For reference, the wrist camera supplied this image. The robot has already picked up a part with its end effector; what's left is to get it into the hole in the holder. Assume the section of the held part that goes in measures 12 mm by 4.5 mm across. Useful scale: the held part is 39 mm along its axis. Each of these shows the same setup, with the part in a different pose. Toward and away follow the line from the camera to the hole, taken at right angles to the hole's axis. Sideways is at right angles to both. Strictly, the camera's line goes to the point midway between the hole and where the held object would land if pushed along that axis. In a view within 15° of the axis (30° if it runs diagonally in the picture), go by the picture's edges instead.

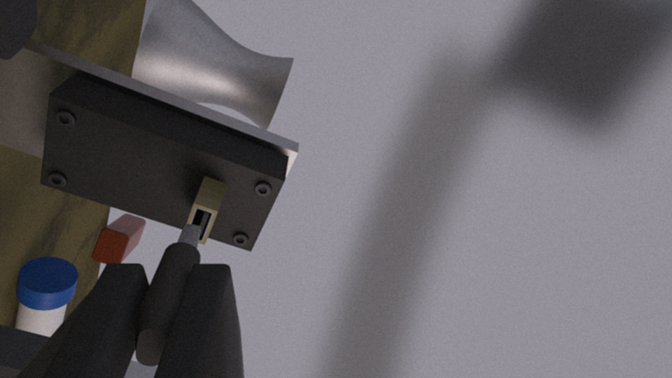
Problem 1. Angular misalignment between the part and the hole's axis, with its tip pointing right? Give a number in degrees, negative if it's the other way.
-0.4
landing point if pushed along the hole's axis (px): (200, 214)

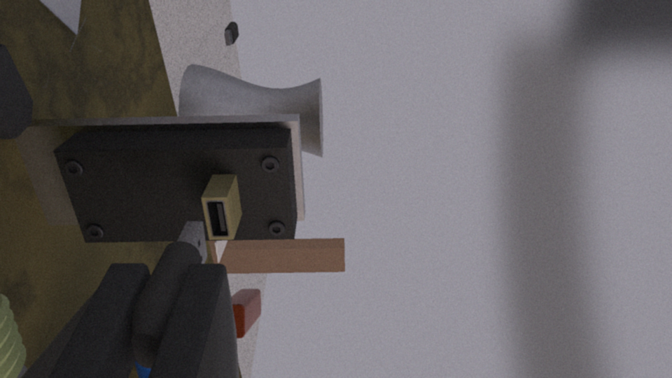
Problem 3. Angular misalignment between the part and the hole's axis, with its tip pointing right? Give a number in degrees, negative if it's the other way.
0.0
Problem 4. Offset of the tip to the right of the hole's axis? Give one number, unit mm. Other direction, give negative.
-3.1
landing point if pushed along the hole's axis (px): (205, 219)

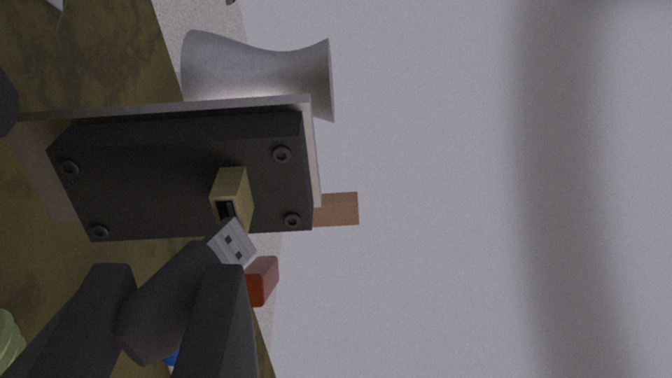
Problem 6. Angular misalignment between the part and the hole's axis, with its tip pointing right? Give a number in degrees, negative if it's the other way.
+25.5
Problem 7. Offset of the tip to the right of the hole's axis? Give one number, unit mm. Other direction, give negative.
+4.5
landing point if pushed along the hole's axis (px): (243, 226)

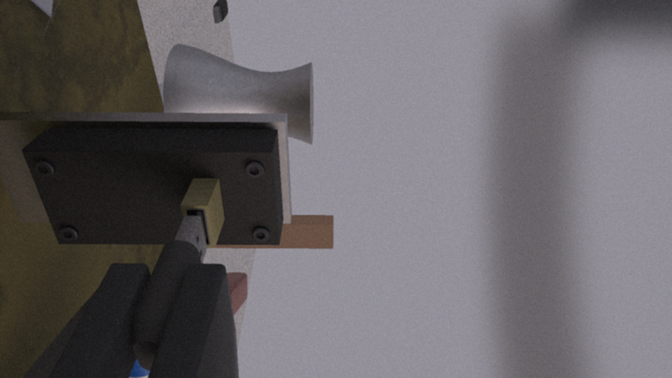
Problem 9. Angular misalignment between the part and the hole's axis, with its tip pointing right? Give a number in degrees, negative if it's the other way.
-1.0
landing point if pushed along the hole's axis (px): (198, 227)

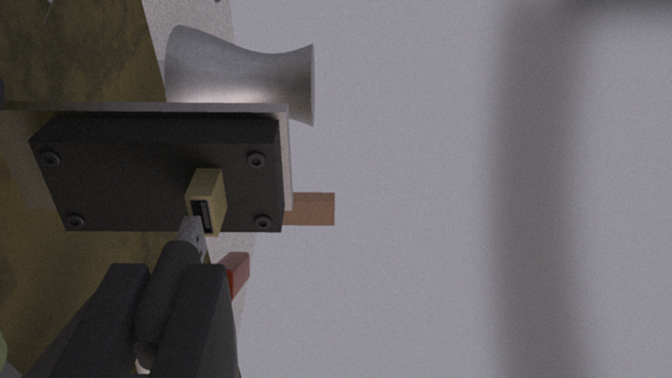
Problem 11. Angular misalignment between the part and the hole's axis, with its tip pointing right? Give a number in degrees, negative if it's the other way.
0.0
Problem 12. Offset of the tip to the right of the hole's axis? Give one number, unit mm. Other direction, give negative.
0.0
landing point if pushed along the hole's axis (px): (201, 217)

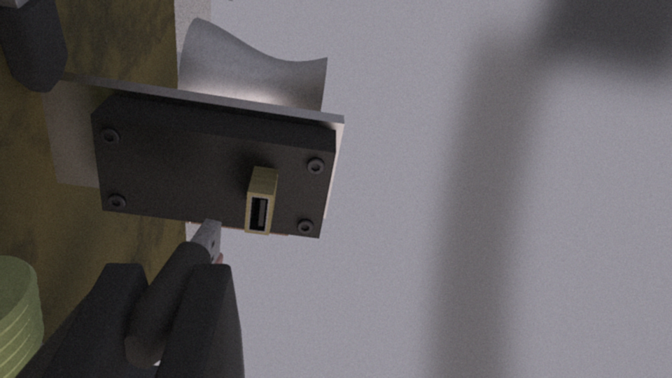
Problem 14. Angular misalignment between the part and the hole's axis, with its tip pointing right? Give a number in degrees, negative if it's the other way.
+10.2
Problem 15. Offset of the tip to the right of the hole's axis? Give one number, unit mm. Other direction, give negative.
-10.6
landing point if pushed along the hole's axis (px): (219, 216)

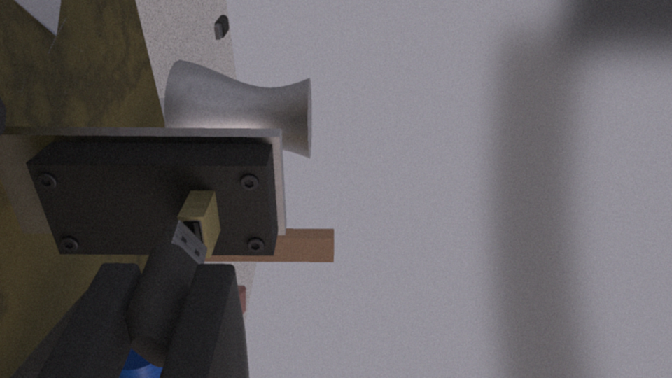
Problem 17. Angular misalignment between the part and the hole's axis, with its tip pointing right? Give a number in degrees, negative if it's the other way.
-4.7
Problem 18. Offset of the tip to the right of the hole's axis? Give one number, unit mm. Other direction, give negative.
-1.7
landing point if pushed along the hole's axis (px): (192, 227)

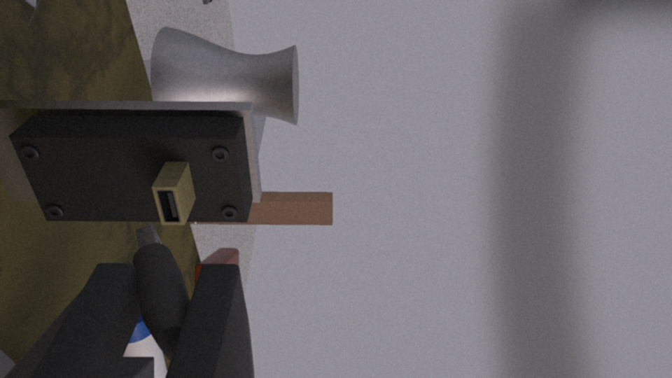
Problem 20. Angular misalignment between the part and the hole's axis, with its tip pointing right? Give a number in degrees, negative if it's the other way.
-19.2
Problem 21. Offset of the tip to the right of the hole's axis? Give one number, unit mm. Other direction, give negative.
+0.2
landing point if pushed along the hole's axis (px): (172, 199)
